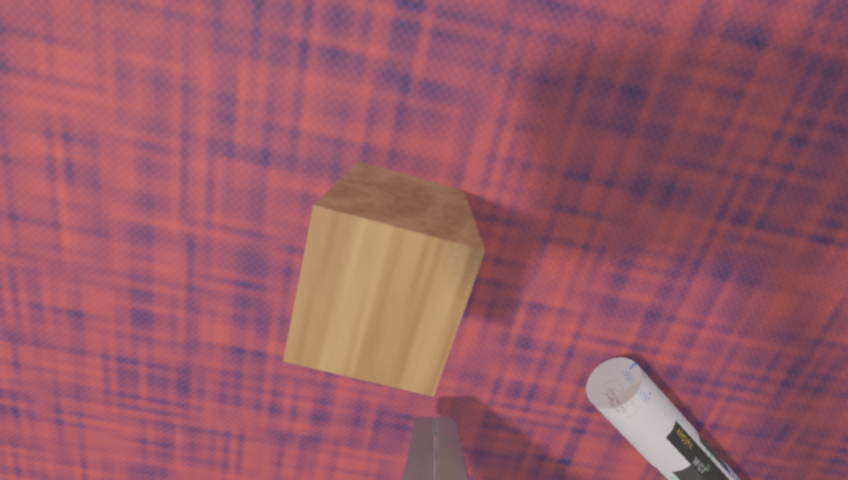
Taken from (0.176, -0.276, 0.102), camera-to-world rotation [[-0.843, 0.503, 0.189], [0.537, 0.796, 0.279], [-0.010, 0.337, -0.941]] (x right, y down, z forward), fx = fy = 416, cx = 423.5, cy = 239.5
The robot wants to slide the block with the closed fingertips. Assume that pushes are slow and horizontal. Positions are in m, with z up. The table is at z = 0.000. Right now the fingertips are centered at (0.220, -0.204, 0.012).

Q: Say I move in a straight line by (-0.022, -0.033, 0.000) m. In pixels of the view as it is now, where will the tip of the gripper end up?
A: (439, 291)

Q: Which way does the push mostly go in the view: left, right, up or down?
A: up

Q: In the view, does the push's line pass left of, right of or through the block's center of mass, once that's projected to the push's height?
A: Right of it

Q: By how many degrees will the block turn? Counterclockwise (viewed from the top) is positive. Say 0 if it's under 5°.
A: 11
